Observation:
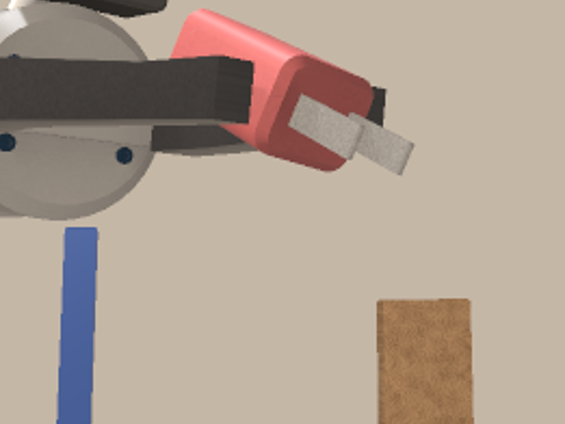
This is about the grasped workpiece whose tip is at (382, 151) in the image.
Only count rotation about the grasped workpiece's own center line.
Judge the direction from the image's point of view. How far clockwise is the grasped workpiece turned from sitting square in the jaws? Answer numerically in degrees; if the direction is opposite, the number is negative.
8

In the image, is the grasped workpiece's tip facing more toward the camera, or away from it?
toward
